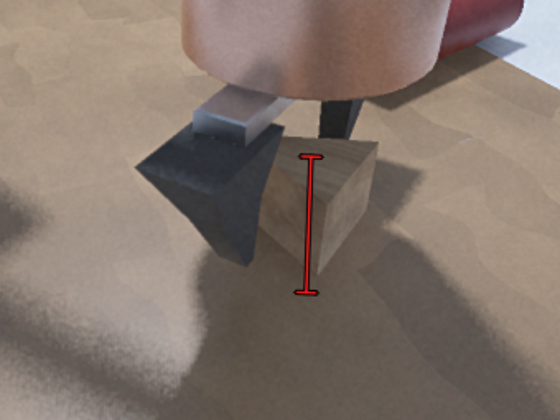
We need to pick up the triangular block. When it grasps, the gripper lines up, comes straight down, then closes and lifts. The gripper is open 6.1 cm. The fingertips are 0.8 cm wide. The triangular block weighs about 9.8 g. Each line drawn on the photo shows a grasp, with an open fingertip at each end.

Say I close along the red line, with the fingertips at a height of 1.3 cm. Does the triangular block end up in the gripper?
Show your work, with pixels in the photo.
Open fingertips: [306, 292] and [311, 156]
Way in: clear.
The fingers overlap it by 1.1 cm from their tips.
Width at the pads: 3.2 cm
Once gripped, the pads press on it head-on.
Weight: about 9.8 g
Center of mass: [308, 193], 0.5 cm horizontally from the middle of where it's gripped
The pads can hold that.
Answer: Yes.
